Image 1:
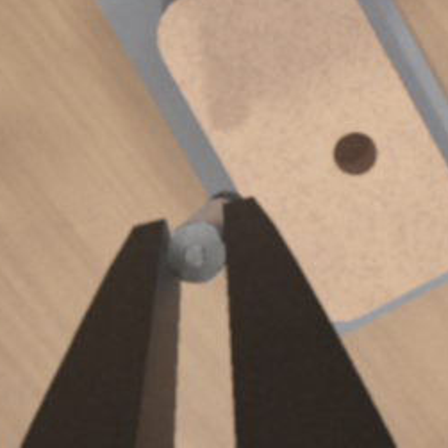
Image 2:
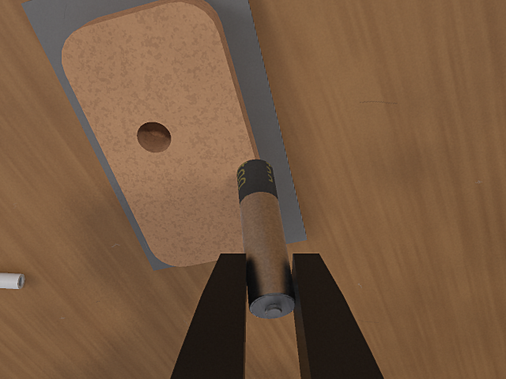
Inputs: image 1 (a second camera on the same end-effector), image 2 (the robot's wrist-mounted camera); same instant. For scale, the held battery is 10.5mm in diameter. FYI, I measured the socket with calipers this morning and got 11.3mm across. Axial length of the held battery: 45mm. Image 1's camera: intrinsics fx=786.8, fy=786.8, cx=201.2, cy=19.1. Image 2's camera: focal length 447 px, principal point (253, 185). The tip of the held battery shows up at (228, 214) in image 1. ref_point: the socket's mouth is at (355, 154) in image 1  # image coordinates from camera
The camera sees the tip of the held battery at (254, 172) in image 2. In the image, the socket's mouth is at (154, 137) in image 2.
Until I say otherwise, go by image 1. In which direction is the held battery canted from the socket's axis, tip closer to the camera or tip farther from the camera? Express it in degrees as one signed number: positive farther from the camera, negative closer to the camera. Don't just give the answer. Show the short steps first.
Tip at (228, 214)
30 mm back along its center line: (207, 238)
If it were straight, that would be at (230, 269)
The difference has a component of 34.4 px closer to the camera
At about 5.19 px/mm, that's 34.4 / 5.19 = 6.6 mm
Its tail end leans asin(6.6 / 30) = 13° that way, so its tip points farther from the camera
=> 13
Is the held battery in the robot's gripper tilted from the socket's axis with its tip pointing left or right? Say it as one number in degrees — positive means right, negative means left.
4
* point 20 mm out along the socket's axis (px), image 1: (370, 177)
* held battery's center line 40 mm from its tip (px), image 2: (270, 291)
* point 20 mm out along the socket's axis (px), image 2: (141, 167)
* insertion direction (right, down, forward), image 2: [0.00, -0.52, 0.85]
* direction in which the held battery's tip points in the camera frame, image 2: [-0.09, -0.69, 0.72]
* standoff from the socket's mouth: 22.2 mm
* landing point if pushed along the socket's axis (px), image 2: (254, 138)
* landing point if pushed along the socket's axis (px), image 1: (227, 184)
